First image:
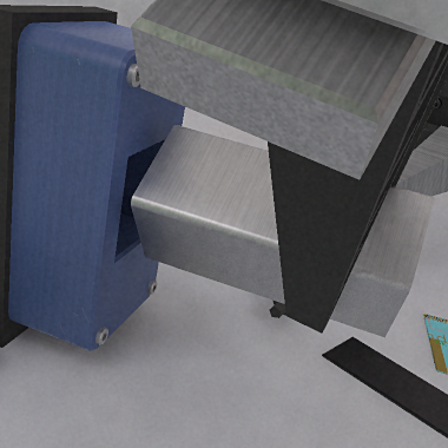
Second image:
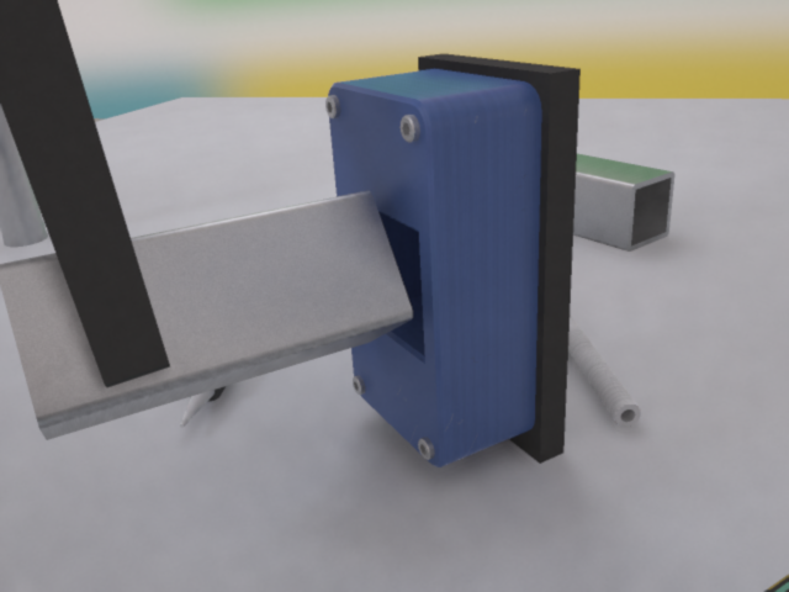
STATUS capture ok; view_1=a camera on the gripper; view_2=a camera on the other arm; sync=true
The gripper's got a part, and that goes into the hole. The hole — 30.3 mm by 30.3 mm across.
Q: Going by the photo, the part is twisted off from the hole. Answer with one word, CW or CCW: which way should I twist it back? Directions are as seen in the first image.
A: CW
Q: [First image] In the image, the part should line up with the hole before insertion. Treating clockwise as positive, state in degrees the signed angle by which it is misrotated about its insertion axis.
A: -35°
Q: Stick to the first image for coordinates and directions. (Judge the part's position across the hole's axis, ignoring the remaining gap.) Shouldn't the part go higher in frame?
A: No
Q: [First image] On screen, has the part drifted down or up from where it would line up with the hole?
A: Up
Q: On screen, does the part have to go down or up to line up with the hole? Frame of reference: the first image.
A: Down
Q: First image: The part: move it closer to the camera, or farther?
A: Farther
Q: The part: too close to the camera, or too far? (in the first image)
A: Too close
